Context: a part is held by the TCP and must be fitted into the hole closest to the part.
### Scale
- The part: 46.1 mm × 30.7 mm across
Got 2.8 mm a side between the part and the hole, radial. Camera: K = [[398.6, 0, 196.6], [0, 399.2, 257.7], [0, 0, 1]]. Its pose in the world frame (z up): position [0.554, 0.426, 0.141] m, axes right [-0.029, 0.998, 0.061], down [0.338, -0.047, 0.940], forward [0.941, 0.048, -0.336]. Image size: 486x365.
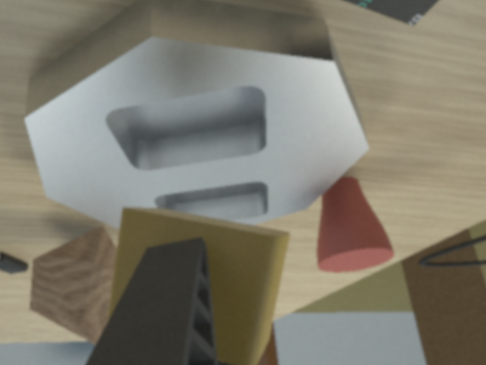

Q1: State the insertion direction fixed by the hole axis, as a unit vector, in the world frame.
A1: [0.00, 0.00, -1.00]

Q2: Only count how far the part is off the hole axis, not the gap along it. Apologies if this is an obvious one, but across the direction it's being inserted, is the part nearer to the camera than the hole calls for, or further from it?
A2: nearer

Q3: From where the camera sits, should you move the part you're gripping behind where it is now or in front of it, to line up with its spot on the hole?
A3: Behind

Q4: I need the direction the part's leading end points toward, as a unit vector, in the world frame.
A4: [-0.48, 0.20, -0.85]

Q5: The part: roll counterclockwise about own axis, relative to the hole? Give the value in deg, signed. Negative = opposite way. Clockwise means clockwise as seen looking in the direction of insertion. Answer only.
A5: +7

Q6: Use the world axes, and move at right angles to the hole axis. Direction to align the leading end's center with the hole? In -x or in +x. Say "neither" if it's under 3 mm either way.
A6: +x

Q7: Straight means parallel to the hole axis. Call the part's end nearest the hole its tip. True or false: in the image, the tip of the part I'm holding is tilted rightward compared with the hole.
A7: True

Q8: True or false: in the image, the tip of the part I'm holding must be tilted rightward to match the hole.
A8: False

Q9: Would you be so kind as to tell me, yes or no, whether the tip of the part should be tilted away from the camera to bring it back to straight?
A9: Yes

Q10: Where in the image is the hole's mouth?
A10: (190, 134)

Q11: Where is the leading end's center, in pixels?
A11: (210, 220)

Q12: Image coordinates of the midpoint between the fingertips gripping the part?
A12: (201, 281)

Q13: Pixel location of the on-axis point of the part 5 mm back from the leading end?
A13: (207, 236)

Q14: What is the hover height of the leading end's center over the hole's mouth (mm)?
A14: 35.8 mm

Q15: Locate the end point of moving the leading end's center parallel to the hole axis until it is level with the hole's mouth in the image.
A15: (202, 121)
